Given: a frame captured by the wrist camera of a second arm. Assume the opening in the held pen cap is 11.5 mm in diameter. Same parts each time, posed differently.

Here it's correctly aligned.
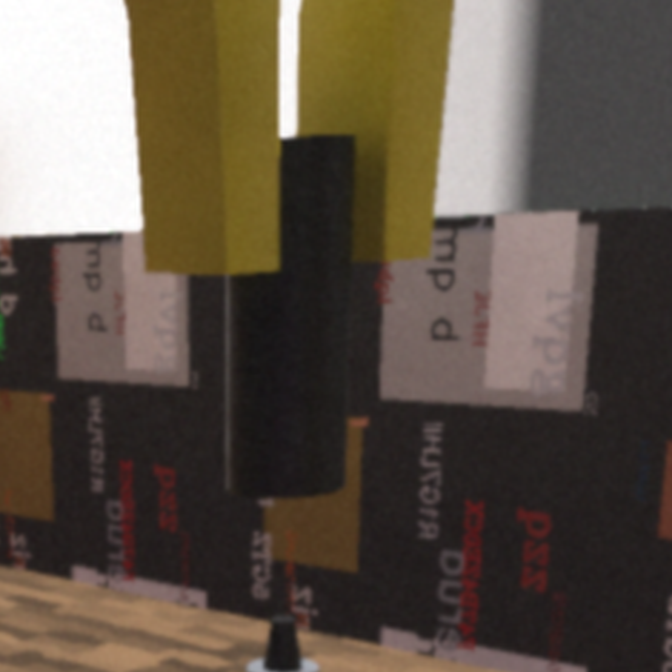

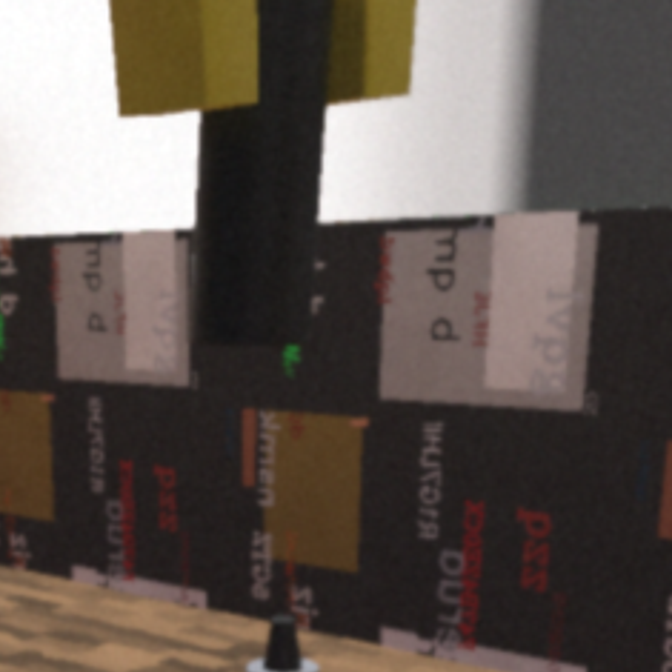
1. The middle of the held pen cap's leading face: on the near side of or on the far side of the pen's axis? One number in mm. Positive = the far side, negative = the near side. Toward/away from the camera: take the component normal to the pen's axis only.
0.4

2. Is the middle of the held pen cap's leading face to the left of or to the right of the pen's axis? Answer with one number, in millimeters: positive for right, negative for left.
-4.5

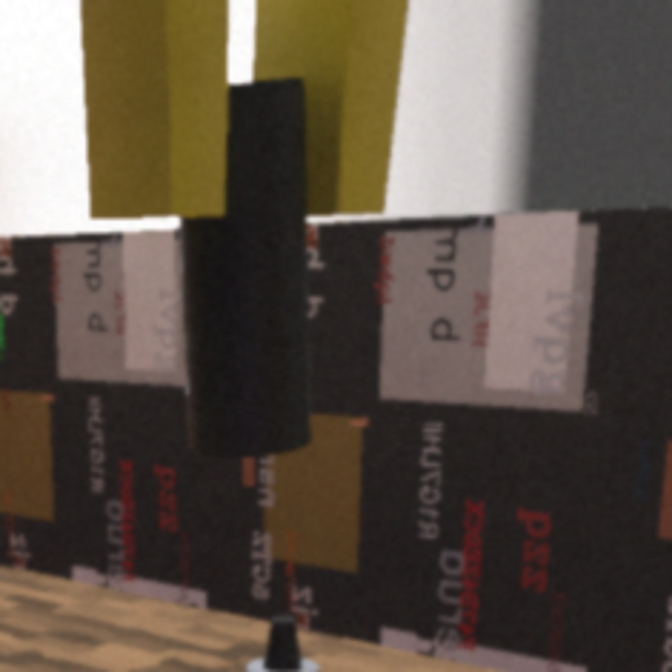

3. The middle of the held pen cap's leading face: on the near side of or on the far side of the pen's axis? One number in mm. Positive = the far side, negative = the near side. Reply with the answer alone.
-3.3

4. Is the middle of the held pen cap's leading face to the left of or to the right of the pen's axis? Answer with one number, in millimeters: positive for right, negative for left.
-4.3

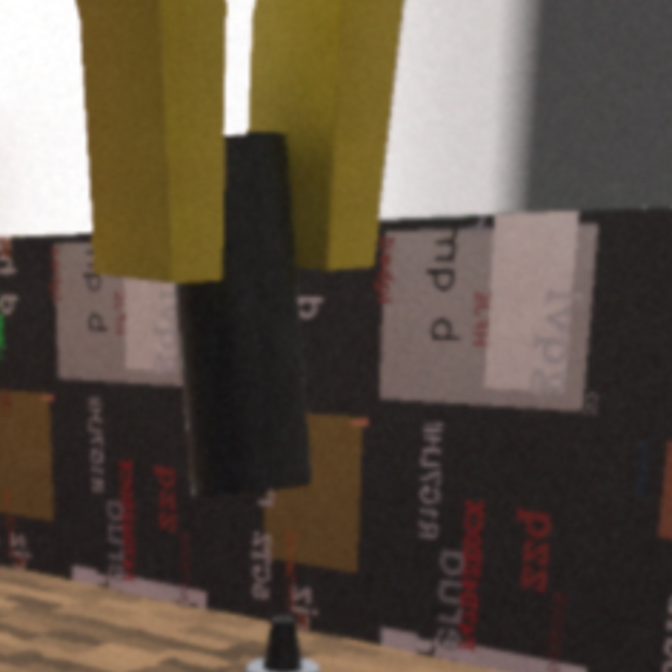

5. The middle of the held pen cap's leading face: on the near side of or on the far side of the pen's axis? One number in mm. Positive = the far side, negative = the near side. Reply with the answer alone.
-2.5

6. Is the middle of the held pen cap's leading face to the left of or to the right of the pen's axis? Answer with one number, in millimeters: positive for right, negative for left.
-4.0

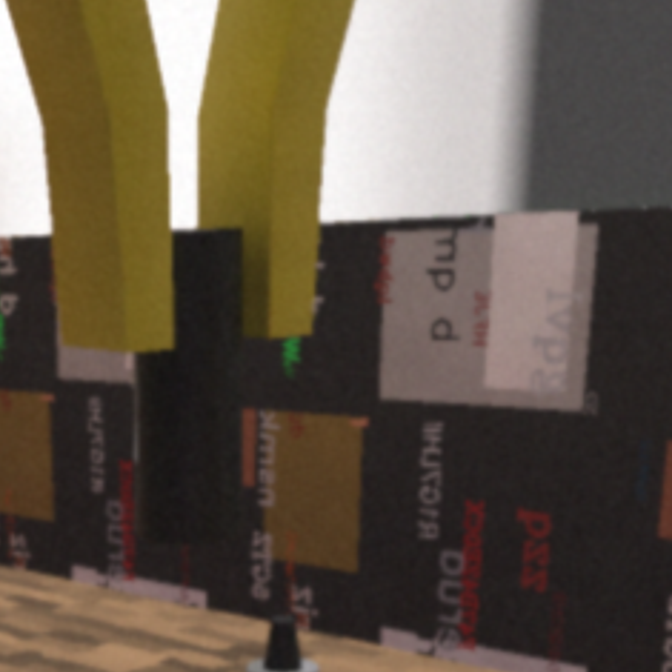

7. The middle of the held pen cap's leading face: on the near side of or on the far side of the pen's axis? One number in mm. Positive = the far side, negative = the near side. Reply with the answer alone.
19.1

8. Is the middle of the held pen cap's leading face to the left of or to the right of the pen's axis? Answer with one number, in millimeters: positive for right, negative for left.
-12.5

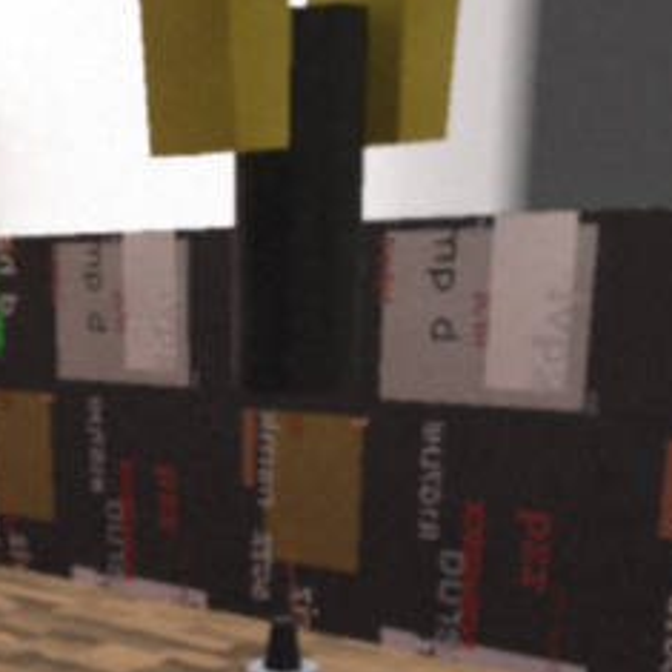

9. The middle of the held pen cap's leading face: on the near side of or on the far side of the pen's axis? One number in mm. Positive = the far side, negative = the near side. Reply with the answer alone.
-2.9

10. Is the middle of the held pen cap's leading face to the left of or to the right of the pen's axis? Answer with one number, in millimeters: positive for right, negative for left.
0.9

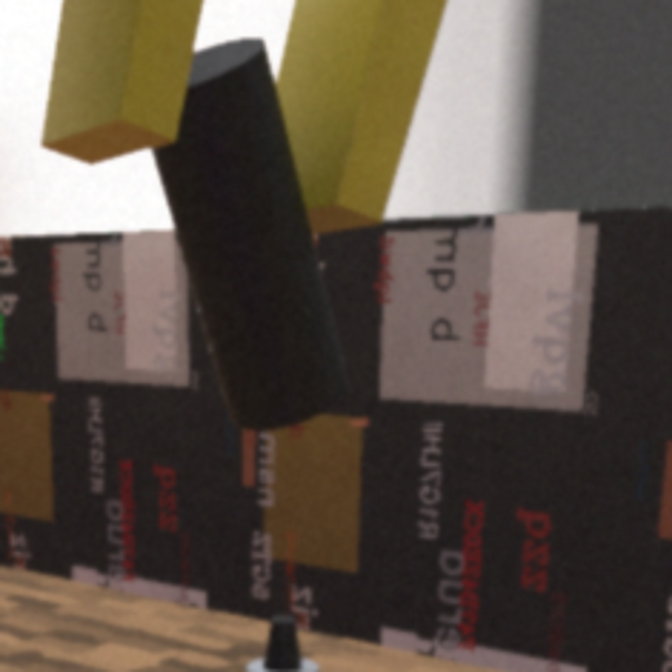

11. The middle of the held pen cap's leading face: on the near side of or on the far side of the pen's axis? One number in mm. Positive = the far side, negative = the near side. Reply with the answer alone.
-0.2

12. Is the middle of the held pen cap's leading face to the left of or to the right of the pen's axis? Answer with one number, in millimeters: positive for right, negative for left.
0.3

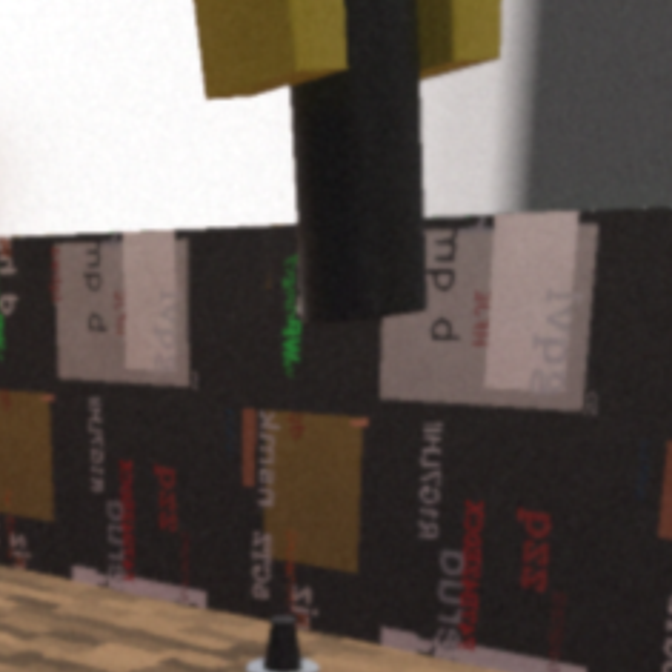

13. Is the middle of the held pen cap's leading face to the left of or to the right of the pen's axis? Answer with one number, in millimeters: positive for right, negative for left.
8.8
